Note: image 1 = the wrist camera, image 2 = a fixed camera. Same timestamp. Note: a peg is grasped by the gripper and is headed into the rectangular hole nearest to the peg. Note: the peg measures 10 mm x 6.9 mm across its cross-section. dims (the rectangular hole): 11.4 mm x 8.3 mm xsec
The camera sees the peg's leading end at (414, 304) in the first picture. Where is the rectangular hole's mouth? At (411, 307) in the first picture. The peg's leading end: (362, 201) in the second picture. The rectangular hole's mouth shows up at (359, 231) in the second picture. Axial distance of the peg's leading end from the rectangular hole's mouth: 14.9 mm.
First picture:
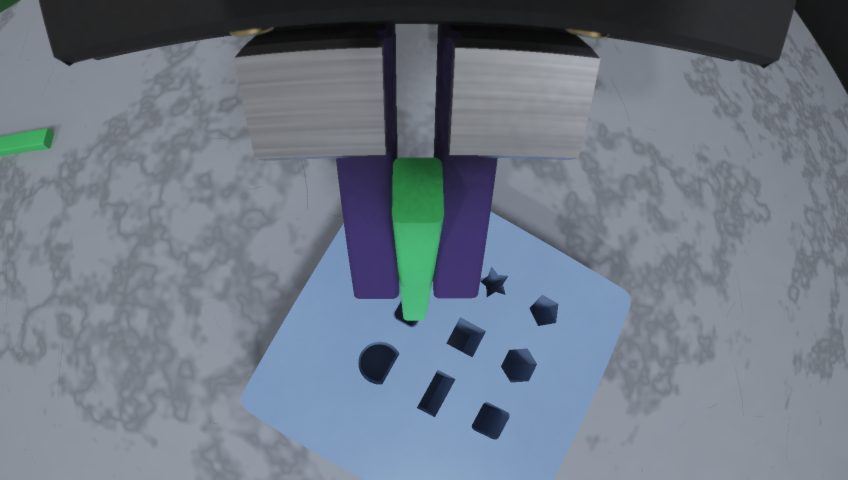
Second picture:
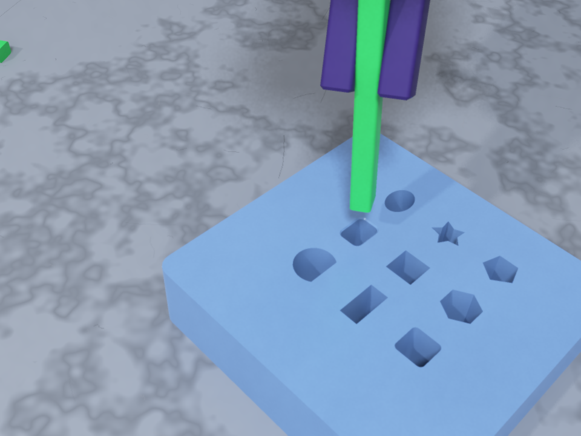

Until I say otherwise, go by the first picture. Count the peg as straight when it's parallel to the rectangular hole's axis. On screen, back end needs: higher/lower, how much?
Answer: Lower, 4°
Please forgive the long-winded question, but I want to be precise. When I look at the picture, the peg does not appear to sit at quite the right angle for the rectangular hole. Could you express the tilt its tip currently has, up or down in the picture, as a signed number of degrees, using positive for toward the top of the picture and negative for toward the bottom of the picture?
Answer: -4°
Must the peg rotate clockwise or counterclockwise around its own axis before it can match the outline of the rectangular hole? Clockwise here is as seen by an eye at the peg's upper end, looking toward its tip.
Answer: Clockwise
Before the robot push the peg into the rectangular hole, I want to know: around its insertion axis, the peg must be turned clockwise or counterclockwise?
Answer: Clockwise
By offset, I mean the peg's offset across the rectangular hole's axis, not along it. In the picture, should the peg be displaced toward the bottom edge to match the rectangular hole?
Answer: No
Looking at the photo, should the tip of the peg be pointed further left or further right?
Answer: It should be pointed further left.
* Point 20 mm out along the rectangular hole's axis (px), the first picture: (417, 298)
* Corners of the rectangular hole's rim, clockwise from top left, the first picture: (408, 286), (430, 298), (414, 327), (392, 315)
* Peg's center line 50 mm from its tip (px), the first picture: (416, 251)
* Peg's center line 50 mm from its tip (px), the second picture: (370, 61)
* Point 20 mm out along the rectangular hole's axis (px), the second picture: (366, 188)
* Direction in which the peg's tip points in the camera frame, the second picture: [0.02, 0.75, 0.66]
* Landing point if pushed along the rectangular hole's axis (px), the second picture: (357, 232)
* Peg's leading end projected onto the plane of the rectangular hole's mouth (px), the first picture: (410, 309)
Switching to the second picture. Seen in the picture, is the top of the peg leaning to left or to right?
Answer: left
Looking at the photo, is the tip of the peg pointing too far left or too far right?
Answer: It's pointing too far right.
